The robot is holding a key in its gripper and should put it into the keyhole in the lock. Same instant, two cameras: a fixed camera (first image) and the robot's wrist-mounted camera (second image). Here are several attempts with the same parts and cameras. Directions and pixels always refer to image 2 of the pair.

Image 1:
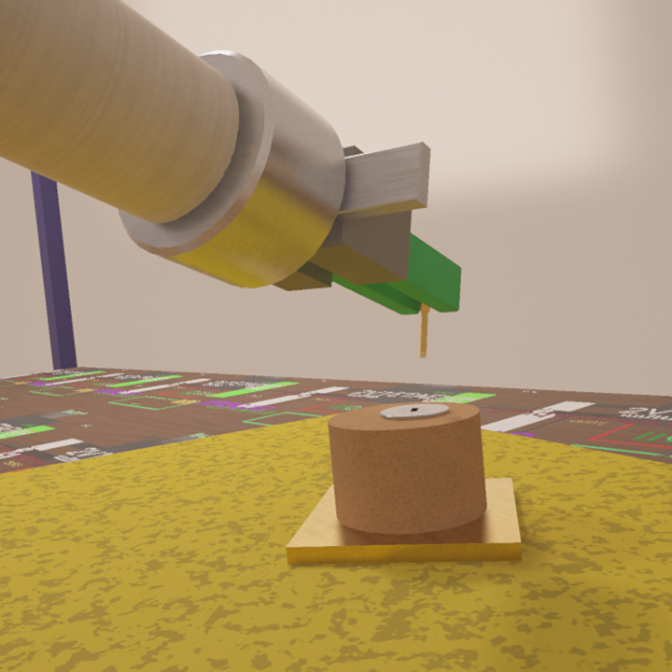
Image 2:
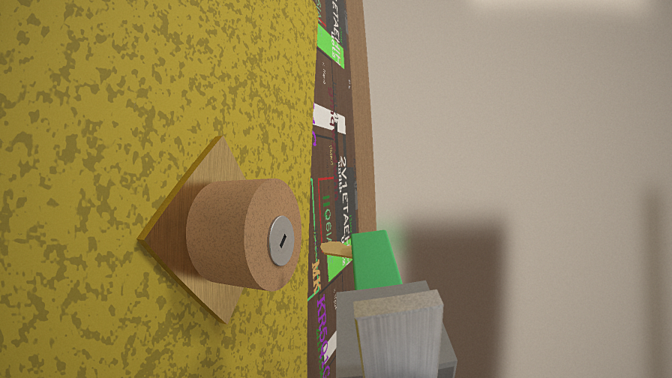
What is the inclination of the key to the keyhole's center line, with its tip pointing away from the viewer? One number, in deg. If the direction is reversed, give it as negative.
-4.4

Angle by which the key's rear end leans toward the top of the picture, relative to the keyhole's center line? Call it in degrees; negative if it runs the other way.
-6.1

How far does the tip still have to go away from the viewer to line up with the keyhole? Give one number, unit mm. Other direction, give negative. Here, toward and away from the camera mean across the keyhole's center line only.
-5.2

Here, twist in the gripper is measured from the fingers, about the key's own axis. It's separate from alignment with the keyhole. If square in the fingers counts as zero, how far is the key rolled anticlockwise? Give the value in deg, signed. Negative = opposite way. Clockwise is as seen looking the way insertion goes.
30.4

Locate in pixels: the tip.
(321,246)

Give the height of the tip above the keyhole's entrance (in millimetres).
22.4

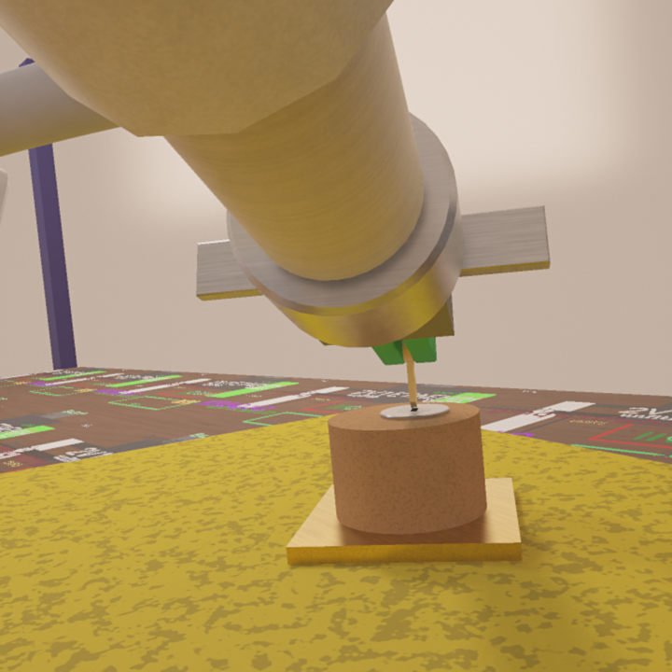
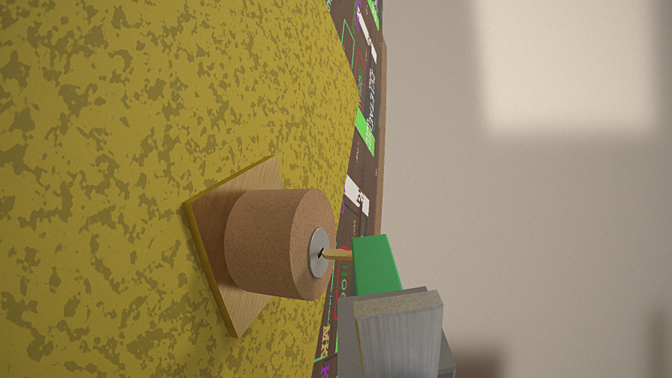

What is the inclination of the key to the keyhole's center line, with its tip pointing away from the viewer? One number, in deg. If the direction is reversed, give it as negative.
0.0

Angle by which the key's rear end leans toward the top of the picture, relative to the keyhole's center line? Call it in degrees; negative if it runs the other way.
0.0

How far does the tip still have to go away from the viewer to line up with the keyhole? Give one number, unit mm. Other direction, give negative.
0.0

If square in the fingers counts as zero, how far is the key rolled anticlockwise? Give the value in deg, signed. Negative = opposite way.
0.0

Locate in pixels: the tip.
(322,253)

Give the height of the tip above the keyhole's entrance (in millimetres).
1.2

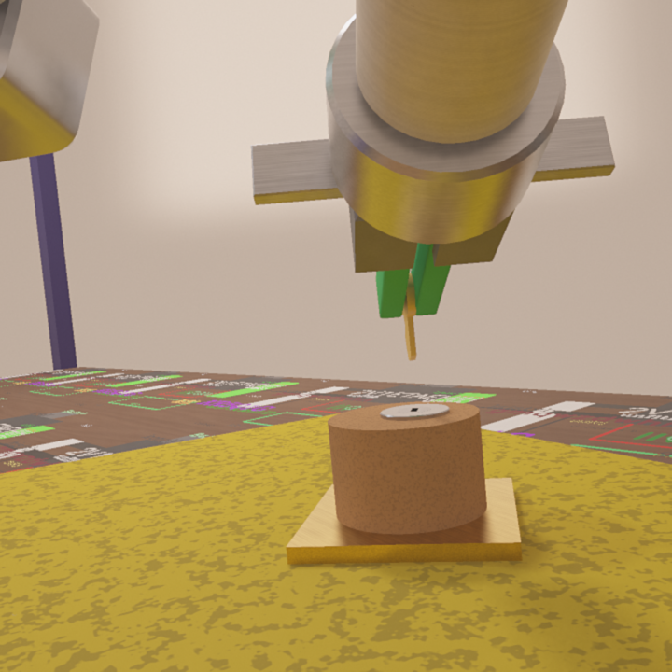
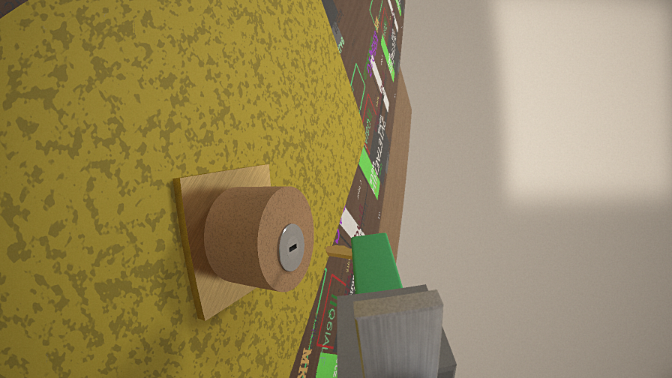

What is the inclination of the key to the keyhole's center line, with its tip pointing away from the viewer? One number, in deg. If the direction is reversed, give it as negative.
8.0

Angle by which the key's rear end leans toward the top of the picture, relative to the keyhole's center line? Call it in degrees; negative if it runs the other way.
-3.5

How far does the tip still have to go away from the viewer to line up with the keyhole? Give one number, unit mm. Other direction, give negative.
-3.8

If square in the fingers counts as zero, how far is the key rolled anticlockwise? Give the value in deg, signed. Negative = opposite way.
6.6

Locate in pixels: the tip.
(326,249)

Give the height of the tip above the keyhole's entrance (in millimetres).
21.3

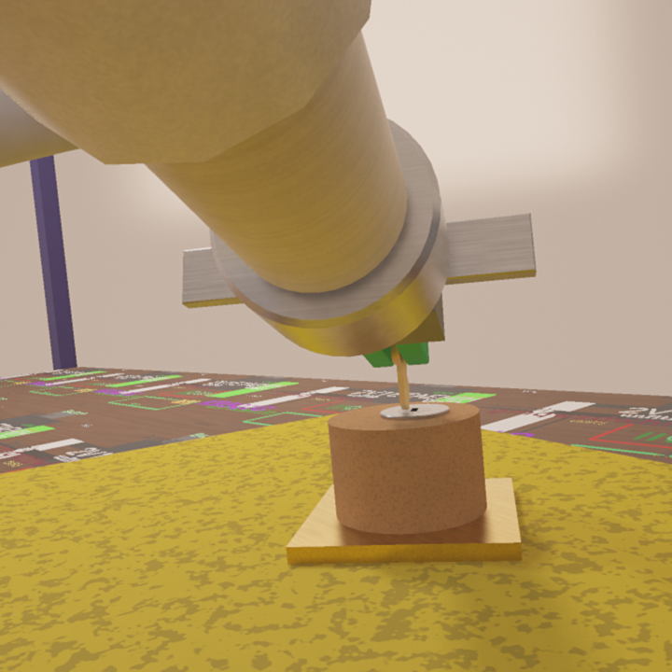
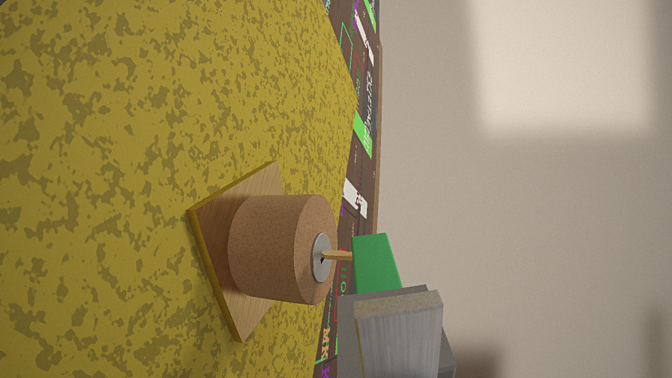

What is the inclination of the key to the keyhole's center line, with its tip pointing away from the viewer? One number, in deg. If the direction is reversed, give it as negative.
0.2

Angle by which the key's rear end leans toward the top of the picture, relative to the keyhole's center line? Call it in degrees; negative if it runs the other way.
-0.1

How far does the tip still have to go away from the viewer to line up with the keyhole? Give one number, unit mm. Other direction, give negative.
3.1

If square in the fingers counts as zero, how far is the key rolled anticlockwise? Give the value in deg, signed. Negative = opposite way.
-8.9

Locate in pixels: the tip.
(322,254)

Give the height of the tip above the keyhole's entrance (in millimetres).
0.7
